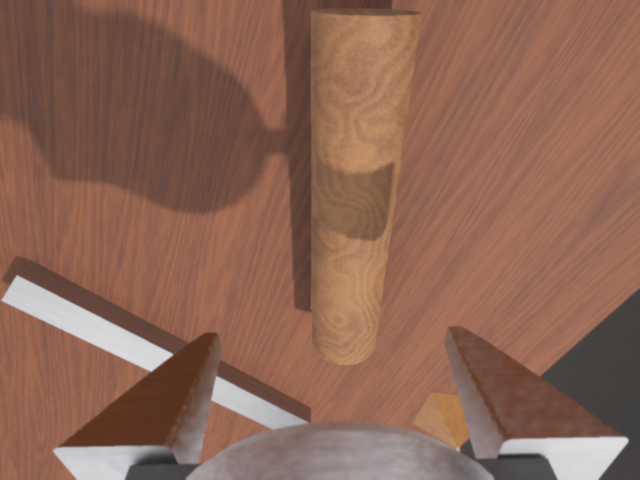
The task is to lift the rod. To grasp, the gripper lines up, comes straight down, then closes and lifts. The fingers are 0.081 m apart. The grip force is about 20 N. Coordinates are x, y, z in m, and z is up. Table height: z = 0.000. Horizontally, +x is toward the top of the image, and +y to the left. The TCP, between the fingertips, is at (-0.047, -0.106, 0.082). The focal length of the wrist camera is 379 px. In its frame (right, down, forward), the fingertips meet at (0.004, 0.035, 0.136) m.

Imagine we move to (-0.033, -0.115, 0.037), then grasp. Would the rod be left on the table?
Yes

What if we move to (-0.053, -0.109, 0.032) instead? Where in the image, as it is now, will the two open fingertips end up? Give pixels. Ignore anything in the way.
(250, 269) and (420, 264)

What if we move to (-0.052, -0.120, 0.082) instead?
(260, 350) and (481, 344)

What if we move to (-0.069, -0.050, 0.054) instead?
(119, 325) and (297, 321)

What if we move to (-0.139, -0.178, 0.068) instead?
(388, 438) and (543, 435)

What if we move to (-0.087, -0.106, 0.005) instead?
(259, 284) and (397, 280)

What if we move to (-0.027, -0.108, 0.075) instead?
(224, 286) and (458, 279)

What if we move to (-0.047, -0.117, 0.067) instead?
(256, 311) and (464, 306)

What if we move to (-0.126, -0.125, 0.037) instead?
(291, 372) and (432, 369)
